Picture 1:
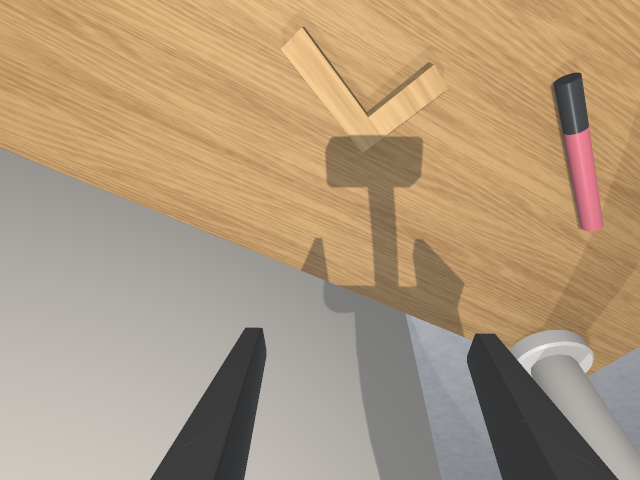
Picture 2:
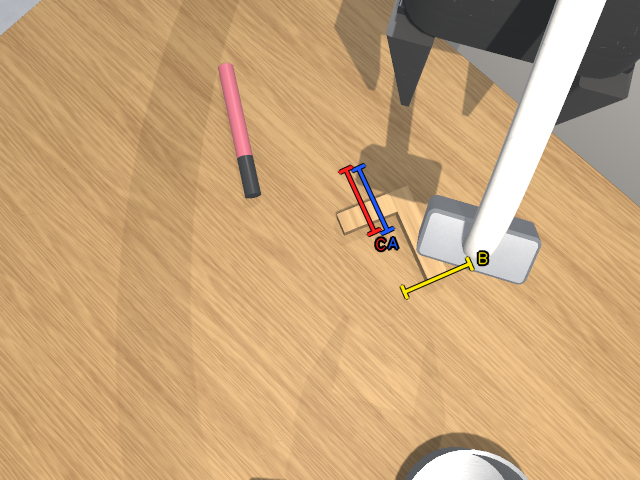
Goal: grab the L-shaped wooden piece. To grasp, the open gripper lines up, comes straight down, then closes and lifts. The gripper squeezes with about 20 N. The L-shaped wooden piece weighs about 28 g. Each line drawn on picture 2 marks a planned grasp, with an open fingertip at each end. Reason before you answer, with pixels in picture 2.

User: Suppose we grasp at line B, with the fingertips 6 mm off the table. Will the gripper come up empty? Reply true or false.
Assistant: Open fingertips: (404, 292) and (469, 263)
Way in: clear.
The fingers overlap it by 10 mm from their tips.
Width at the pads: 19 mm
Once gripped, the pads press on it head-on.
Weight: about 28 g
Center of mass: (398, 227), 60 mm horizontally from the middle of where it's gripped
The pads can hold that.
Answer: false
